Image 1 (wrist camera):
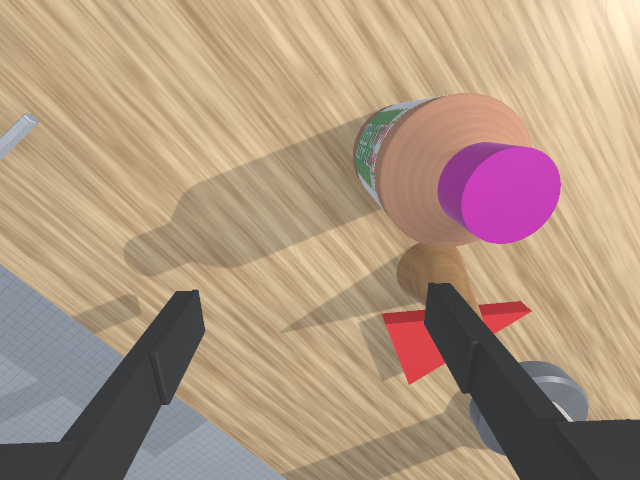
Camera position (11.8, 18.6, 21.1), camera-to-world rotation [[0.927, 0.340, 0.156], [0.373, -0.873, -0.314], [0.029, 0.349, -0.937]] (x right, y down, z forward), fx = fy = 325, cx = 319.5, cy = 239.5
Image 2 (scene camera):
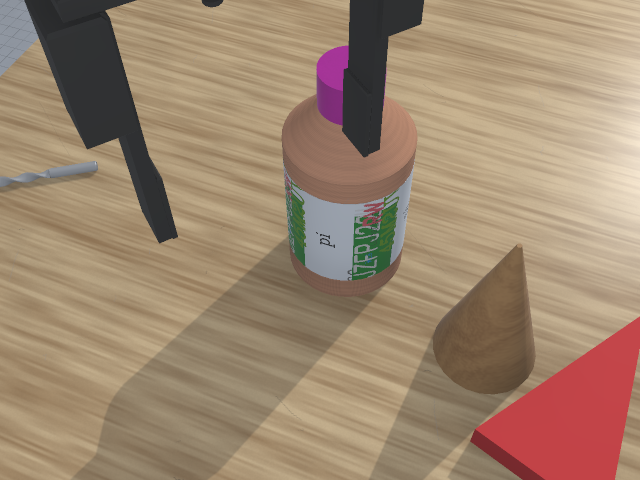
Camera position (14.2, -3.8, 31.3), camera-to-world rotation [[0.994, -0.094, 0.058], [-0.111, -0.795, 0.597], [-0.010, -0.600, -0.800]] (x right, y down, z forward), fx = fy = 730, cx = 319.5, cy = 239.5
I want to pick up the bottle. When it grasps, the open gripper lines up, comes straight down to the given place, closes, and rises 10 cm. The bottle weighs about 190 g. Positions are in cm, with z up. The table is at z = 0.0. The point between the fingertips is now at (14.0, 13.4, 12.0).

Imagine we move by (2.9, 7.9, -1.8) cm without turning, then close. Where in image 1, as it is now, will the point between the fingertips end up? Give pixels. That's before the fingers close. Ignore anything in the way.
(493, 98)

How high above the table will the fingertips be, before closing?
10.2 cm

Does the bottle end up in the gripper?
No.
